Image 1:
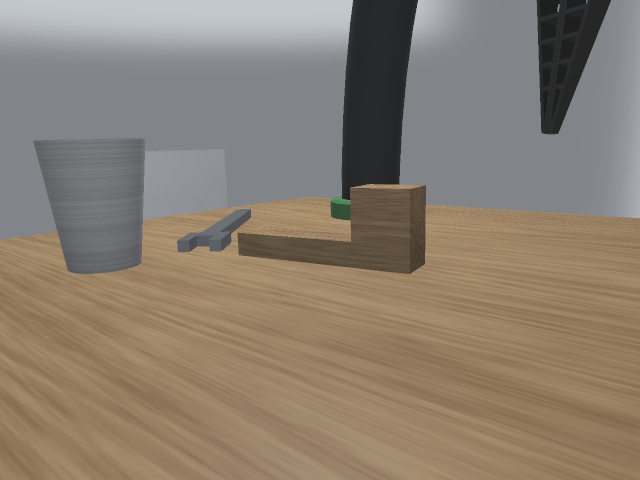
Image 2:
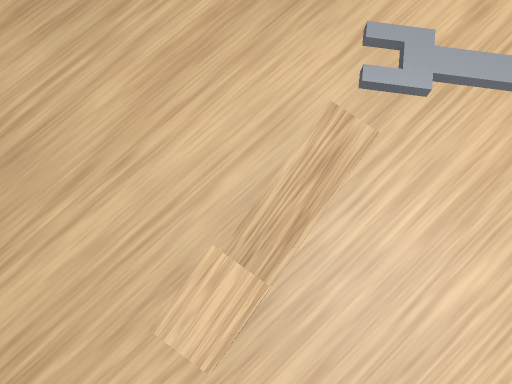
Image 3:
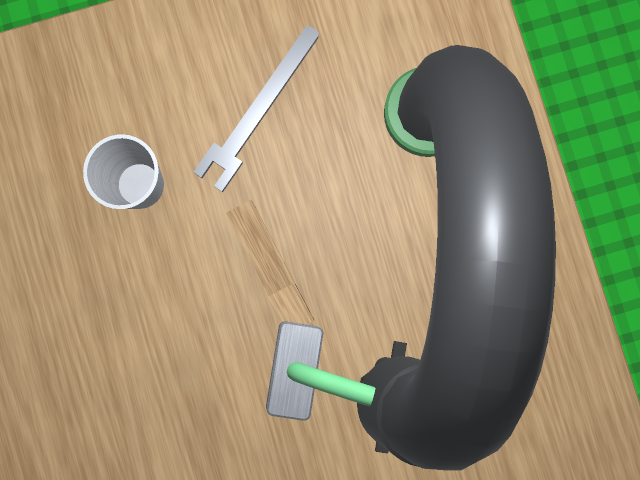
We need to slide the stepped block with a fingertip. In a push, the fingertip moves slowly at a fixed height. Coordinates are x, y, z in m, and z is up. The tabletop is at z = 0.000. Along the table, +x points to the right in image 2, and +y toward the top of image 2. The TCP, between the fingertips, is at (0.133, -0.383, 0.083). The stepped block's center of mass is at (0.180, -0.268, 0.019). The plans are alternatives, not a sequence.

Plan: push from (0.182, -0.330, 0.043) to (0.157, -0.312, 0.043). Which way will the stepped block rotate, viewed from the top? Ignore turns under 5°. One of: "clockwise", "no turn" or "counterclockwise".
clockwise

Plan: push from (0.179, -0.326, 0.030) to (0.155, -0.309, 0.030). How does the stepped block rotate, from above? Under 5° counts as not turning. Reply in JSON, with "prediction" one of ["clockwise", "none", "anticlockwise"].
{"prediction": "clockwise"}

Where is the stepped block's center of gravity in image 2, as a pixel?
(253, 256)
